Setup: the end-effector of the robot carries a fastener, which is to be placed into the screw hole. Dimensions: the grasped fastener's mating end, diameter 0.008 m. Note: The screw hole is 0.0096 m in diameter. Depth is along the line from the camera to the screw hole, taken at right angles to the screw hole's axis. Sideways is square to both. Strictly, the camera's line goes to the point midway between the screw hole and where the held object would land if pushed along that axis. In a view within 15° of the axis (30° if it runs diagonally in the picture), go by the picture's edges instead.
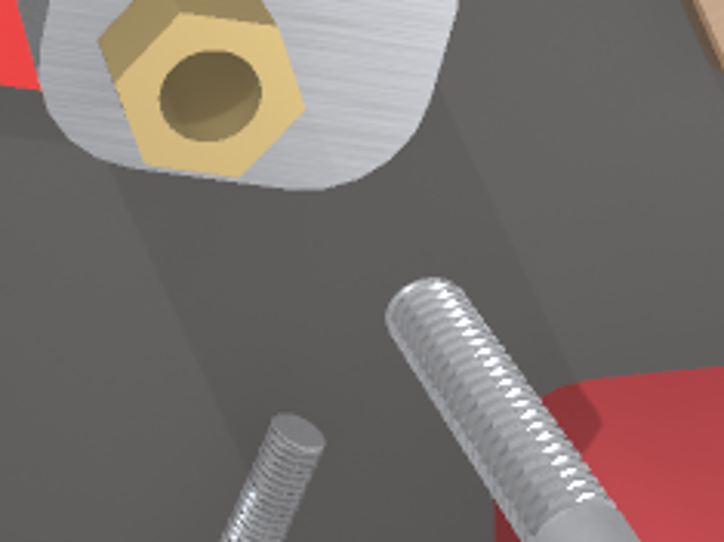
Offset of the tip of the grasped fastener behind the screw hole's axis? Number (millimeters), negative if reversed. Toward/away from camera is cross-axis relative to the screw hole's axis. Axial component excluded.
+28

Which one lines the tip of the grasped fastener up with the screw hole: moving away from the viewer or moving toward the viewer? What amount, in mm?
28 mm toward

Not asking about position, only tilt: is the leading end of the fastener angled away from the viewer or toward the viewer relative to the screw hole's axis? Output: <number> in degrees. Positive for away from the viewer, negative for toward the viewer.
-8

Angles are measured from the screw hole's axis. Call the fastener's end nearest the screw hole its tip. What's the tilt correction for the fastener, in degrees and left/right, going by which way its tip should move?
3° right

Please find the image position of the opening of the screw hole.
[210, 96]

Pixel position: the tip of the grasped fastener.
[423, 308]

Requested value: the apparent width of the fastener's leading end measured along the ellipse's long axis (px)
82

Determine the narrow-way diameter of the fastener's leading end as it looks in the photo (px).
60

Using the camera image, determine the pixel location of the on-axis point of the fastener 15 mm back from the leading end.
[500, 423]

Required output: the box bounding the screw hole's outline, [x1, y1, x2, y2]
[159, 50, 261, 142]

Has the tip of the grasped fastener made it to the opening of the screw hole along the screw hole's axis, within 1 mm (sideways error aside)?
no

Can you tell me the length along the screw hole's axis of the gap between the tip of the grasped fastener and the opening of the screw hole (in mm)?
4

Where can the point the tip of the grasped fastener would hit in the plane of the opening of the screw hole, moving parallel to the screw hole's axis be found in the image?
[408, 284]

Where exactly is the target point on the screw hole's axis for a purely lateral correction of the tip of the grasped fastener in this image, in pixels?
[220, 117]
